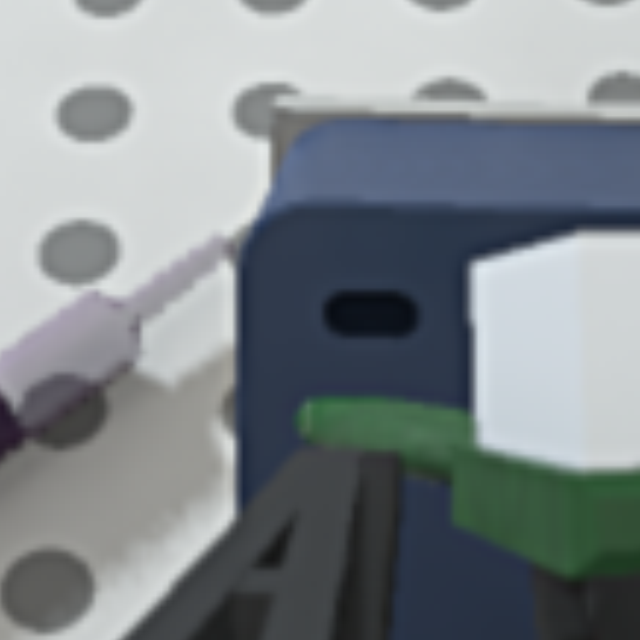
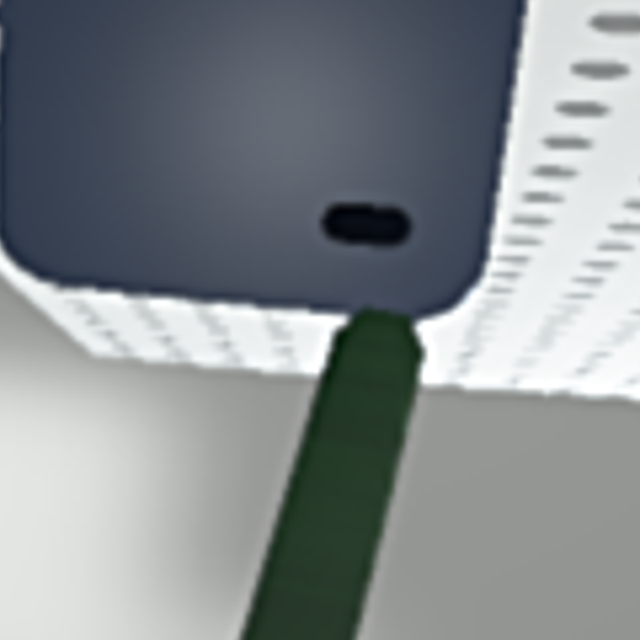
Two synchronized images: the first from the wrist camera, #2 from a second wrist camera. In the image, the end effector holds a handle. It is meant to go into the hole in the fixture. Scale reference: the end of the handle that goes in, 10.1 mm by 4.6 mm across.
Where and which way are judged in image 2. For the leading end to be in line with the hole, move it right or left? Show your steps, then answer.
Leading end at [386, 319], hole at [366, 224]
Gap along the axis ≈ 29.0 mm
Pushed straight in, it lands at [378, 208]
Its miss has a component of 12.9 px right
Scale that way ≈ 8.23 px/mm
Offset = 12.9 / 8.23 = 1.6 mm
Answer: left
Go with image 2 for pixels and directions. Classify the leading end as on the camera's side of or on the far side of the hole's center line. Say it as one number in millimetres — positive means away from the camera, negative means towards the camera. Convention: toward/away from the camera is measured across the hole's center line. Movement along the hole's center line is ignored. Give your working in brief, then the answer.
Image 2: leading end at [386, 319], hole at [366, 224]
Image 1: leading end at [343, 420], hole at [371, 314]
Let g be the gap along the axis, d the offset away from image 2's camera, and s the offset to the right in image 2
s ≈ 1.6 mm
In image 2 it looks 10.1 mm out along the axis: 0.41 g + 0.91 d - 0.01 s = 10.1
In image 1 it looks 10.8 mm out along the axis: 0.29 g - 0.91 d + 0.29 s = 10.8
Solving: g = 29.2 mm, d = -2.0 mm
Answer: -2.0
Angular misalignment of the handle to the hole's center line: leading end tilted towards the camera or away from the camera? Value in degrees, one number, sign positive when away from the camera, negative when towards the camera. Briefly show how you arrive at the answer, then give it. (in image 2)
Leading end at [386, 319]
30 mm back along its center line: [325, 541]
If it were straight, that would be at [395, 475]
The difference has a component of 74.4 px away from the camera
At about 9.0 px/mm, that's 74.4 / 9.0 = 8.3 mm
Its tail end leans asin(8.3 / 30) = 16° that way, so its leading end points towards the camera
Answer: -16
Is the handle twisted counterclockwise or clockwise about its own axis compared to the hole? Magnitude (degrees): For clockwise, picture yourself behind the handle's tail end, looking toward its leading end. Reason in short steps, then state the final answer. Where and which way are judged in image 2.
Across its leading end, its midline runs from [357, 314] to [414, 324]
Matched to the hole, that would run from [357, 313] to [414, 325]
So it's rolled about 2° counterclockwise
Answer: 2 degrees counterclockwise
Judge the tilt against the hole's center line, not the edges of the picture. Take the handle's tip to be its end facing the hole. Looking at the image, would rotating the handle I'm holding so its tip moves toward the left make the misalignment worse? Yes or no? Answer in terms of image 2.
No
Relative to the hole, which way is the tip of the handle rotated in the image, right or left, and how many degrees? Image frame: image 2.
Right, 13 degrees
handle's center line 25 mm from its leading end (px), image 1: [379, 430]
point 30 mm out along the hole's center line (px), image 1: [355, 401]
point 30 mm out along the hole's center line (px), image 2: [372, 342]
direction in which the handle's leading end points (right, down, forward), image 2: [0.21, -0.57, 0.79]
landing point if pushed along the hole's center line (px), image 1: [360, 333]
